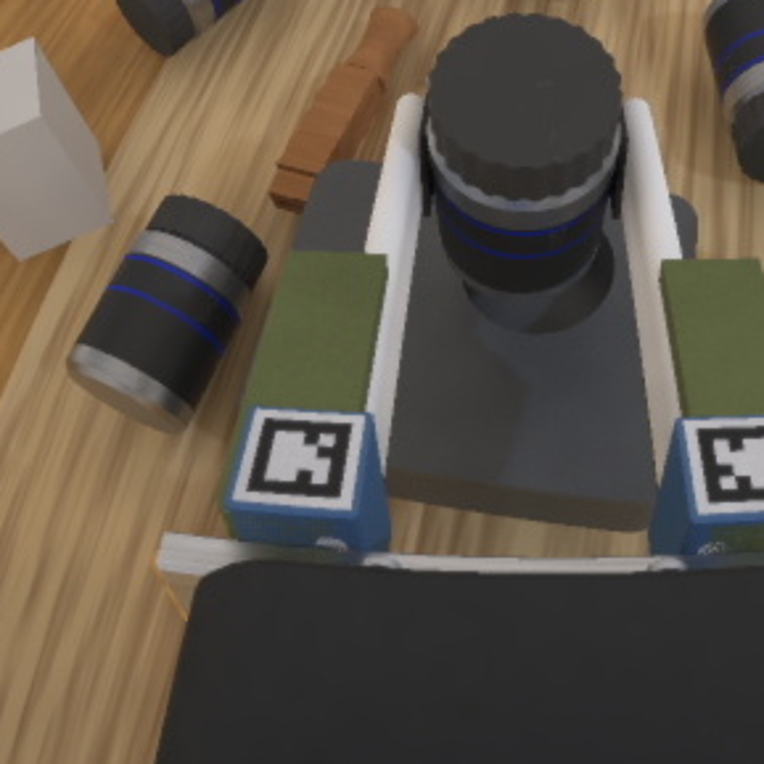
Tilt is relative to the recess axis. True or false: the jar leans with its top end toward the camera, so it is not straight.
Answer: True
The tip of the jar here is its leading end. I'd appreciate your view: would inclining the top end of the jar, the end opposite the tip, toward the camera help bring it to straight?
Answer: No
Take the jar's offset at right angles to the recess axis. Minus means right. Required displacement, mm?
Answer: -3.9 mm
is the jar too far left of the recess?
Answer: yes
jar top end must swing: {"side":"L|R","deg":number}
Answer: {"side":"L","deg":4}
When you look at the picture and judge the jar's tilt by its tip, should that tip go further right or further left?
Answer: The tip should go further right.
